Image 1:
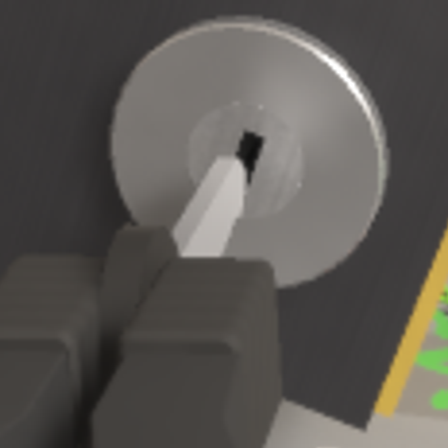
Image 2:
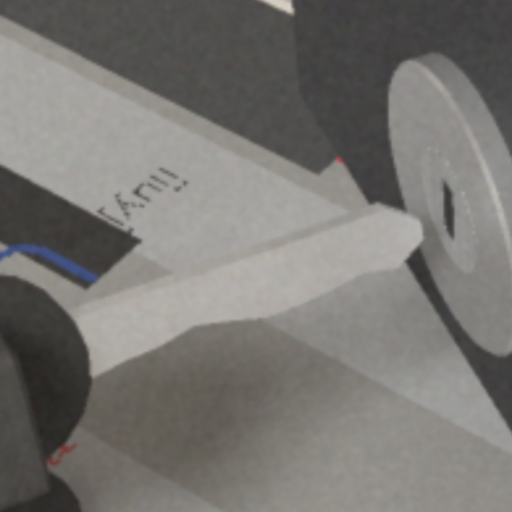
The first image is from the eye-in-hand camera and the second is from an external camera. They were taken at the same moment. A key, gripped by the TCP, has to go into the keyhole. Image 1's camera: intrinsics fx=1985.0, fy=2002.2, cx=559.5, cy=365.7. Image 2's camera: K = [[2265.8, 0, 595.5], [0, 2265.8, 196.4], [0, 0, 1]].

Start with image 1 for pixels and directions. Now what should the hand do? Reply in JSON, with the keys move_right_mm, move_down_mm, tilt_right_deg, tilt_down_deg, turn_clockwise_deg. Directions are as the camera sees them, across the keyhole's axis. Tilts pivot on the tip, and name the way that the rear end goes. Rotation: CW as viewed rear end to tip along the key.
{"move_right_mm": 0.4, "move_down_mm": -0.6, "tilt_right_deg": -4, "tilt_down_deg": 1, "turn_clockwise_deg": 22}
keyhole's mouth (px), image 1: [245, 161]
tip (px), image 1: [234, 177]
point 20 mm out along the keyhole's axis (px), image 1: [194, 231]
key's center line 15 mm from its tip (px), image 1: [206, 228]
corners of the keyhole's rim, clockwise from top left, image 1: [244, 129], [265, 137], [246, 193], [225, 184]
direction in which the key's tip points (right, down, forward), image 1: [0.03, -0.40, 0.92]
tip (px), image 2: [417, 226]
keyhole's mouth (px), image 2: [449, 210]
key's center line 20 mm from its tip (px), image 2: [215, 297]
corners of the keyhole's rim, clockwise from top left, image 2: [443, 177], [453, 193], [455, 243], [444, 227]
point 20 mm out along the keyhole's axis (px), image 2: [244, 280]
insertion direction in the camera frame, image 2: [0.89, -0.31, 0.34]
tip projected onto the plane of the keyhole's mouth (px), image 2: [448, 215]
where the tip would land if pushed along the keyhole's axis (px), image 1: [242, 167]
